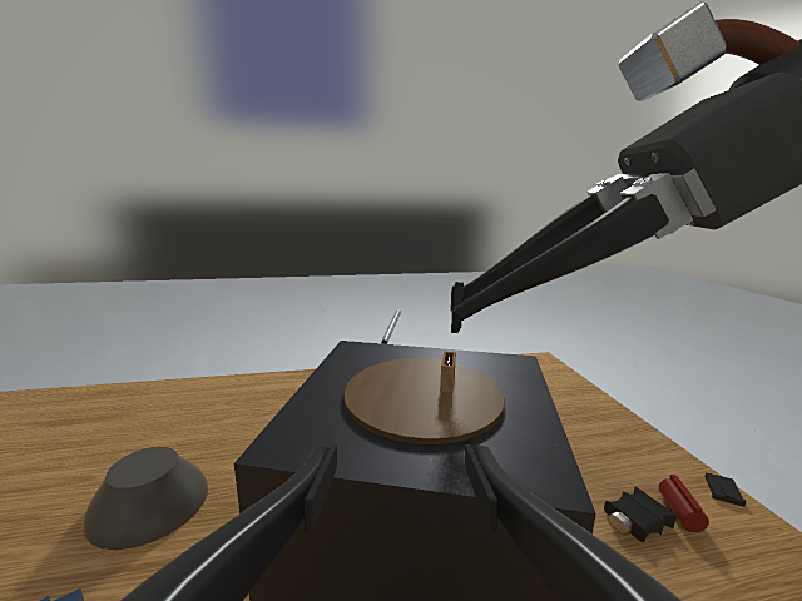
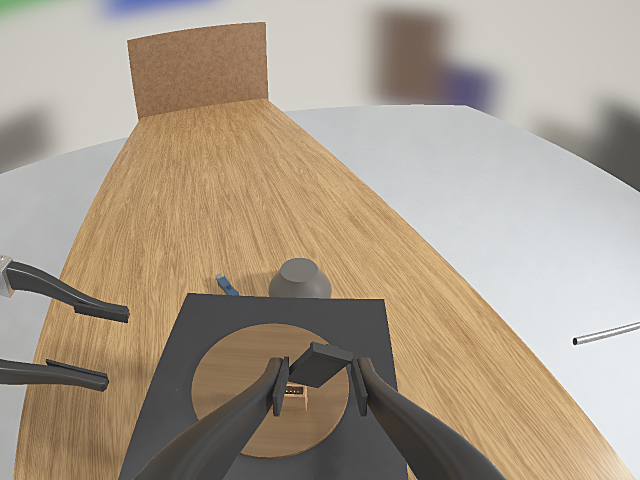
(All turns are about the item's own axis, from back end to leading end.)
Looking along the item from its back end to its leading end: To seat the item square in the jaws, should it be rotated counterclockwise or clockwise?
clockwise

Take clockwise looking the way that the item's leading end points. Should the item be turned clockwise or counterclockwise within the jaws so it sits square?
clockwise

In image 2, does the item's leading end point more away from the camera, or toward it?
away

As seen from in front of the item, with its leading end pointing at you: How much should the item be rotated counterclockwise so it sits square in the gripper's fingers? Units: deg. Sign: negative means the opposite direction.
6

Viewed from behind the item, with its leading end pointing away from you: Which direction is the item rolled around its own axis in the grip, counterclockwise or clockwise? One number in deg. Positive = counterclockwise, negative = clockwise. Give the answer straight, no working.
6
